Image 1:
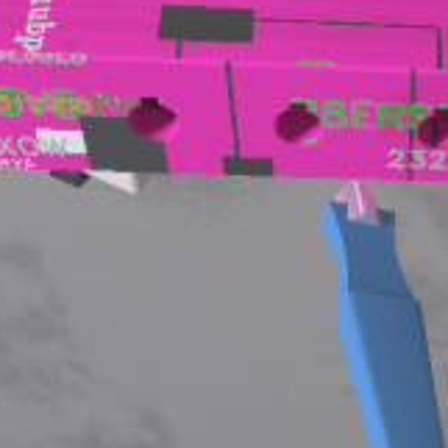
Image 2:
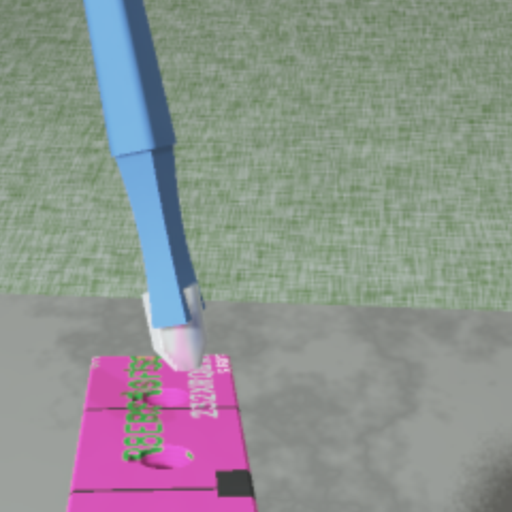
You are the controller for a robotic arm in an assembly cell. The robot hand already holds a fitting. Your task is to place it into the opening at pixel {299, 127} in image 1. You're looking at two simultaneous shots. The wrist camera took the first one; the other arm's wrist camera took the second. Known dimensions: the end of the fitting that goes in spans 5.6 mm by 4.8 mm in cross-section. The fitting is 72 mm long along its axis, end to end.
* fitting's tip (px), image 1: (351, 191)
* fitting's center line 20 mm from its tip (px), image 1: (376, 304)
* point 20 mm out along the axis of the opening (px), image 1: (292, 261)
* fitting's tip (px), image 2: (190, 368)
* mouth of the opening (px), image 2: (165, 456)
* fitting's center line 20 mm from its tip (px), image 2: (147, 164)
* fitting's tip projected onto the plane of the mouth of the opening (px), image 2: (190, 432)
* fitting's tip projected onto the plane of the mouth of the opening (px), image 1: (352, 147)
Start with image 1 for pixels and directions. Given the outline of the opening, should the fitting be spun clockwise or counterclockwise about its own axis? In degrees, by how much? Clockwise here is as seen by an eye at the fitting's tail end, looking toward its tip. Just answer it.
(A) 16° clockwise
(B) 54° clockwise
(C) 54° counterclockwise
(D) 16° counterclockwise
D
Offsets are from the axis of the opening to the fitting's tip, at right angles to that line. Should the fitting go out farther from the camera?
No
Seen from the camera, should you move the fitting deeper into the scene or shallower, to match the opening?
Shallower
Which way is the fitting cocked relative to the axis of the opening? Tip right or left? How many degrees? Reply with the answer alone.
8° left
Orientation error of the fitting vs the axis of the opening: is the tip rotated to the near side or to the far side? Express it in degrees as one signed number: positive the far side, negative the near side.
11
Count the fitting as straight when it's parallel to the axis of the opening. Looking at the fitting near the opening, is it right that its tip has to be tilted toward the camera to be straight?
Yes
